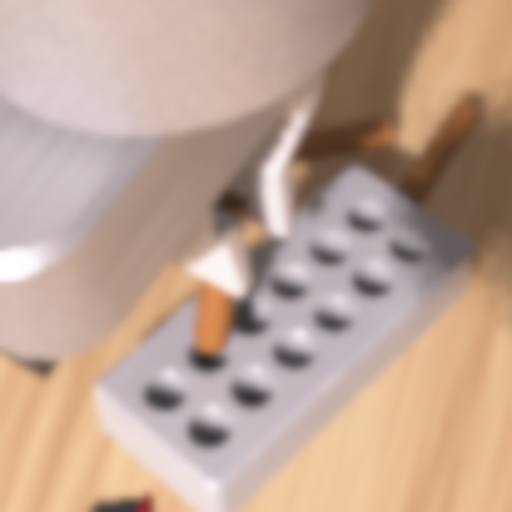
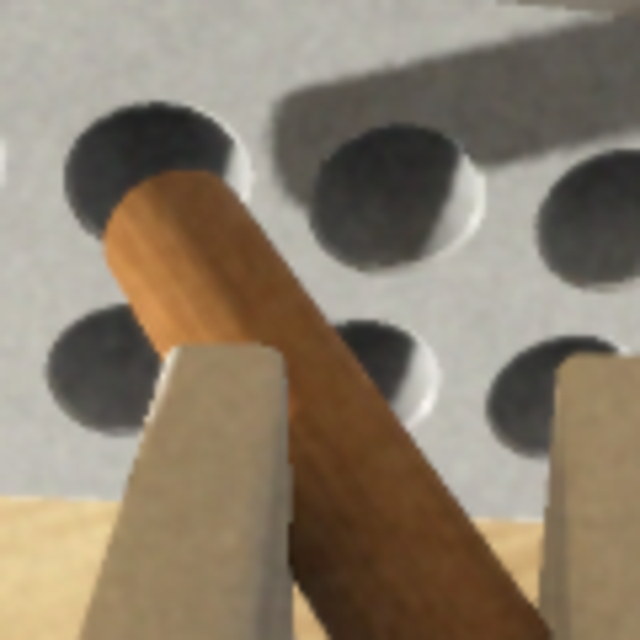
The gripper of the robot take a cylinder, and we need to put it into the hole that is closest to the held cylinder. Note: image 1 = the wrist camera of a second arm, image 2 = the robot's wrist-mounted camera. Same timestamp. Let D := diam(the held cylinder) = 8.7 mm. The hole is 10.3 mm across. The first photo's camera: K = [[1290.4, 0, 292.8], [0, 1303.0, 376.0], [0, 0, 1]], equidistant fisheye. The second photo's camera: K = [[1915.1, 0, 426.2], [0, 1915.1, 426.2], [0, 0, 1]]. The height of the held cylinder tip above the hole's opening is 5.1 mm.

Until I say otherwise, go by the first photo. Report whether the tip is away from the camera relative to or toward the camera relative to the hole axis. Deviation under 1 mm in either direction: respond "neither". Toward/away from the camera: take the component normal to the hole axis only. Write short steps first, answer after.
The first photo: tip at (211, 340), hole at (208, 354)
The second photo: tip at (175, 234), hole at (158, 181)
Let g be the gap along the axis, d the offset away from the first photo's camera, and s the offset to the right in the first photo
s ≈ 0.8 mm
In the first photo it looks 3.1 mm out along the axis: 0.57 g + 0.82 d = 3.1
In the second photo it looks 3.1 mm out along the axis: 0.54 g - 0.53 d + 0.65 s = 3.1
Solving: g = 5.0 mm, d = 0.3 mm
Final answer: neither
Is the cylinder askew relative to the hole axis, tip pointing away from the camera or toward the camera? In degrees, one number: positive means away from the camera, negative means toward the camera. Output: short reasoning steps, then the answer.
Tip at (211, 340)
30 mm back along its center line: (224, 238)
If it were straight, that would be at (204, 261)
The difference has a component of 25.0 px away from the camera
At about 3.52 px/mm, that's 25.0 / 3.52 = 7.1 mm
Its back end leans asin(7.1 / 30) = 14° that way, so its tip points toward the camera
Final answer: -14
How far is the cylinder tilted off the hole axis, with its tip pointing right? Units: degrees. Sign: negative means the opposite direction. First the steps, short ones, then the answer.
Tip at (211, 340)
30 mm back along its center line: (224, 238)
If it were straight, that would be at (204, 261)
The difference has a component of 22.7 px right
At about 4.49 px/mm, that's 22.7 / 4.49 = 5.1 mm
Its back end leans asin(5.1 / 30) = 10° that way, so its tip points left
Final answer: -10
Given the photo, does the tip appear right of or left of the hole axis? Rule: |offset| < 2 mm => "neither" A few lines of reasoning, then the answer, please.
Tip at (211, 340), hole at (208, 354)
Gap along the axis ≈ 5.1 mm
Pushed straight in, it lands at (212, 352)
Its miss has a component of 3.5 px right
Scale that way ≈ 4.12 px/mm
Offset = 3.5 / 4.12 = 0.8 mm
Final answer: neither
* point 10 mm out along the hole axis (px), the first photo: (206, 329)
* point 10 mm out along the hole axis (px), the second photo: (165, 278)
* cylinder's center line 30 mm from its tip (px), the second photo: (387, 558)
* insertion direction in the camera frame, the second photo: [-0.14, -0.64, 0.75]
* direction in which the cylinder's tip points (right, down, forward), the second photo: [-0.42, -0.58, 0.69]
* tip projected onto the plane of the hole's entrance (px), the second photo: (171, 186)
